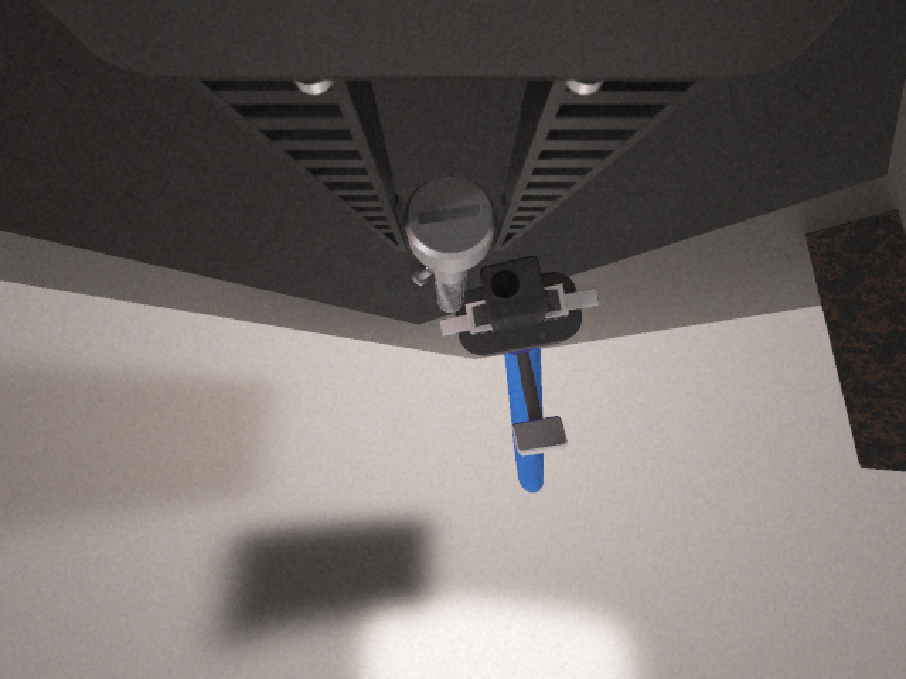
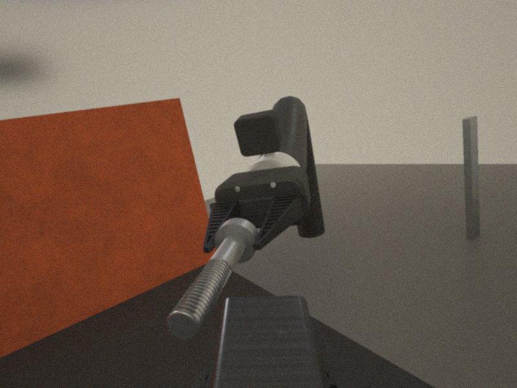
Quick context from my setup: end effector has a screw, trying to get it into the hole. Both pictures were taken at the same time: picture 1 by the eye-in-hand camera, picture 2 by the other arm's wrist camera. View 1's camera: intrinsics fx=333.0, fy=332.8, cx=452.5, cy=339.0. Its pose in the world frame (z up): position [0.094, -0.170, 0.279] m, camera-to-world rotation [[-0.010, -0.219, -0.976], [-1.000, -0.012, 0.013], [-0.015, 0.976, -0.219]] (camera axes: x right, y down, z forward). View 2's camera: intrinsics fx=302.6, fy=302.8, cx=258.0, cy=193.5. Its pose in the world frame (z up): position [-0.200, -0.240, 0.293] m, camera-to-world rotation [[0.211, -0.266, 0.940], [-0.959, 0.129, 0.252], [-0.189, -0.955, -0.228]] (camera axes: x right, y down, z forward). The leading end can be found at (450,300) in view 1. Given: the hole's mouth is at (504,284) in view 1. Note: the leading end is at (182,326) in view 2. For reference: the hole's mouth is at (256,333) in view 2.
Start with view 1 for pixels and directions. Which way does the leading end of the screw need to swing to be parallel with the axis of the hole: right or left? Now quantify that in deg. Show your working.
Leading end at (450,300)
50 mm back along its center line: (450,267)
If it were straight, that would be at (427,279)
The difference has a component of 21.9 px right
At about 2.16 px/mm, that's 21.9 / 2.16 = 10.1 mm
Its tail end leans asin(10.1 / 50) = 12° that way, so its leading end points left
So: 12 degrees right

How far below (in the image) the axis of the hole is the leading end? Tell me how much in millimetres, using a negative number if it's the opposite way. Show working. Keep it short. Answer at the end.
Leading end at (450,300), hole at (504,284)
Gap along the axis ≈ 1.8 mm
Pushed straight in, it lands at (451,300)
Its miss has a component of 14.5 px down in the image
Scale that way ≈ 1.65 px/mm
Offset = 14.5 / 1.65 = 8.8 mm
So: 8.8

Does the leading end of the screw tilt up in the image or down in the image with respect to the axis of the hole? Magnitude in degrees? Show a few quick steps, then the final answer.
Leading end at (450,300)
50 mm back along its center line: (450,267)
If it were straight, that would be at (427,279)
The difference has a component of 11.3 px up in the image
At about 2.17 px/mm, that's 11.3 / 2.17 = 5.2 mm
Its tail end leans asin(5.2 / 50) = 6° that way, so its leading end points down in the image
So: 6 degrees down
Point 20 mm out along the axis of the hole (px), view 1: (503,275)
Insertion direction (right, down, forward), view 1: [0.20, 0.08, 0.98]
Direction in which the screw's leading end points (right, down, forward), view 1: [-0.01, 0.18, 0.98]
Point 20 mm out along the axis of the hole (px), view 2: (256,301)
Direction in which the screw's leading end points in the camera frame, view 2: [-0.22, 0.30, -0.93]
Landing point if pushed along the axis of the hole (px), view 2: (181,329)
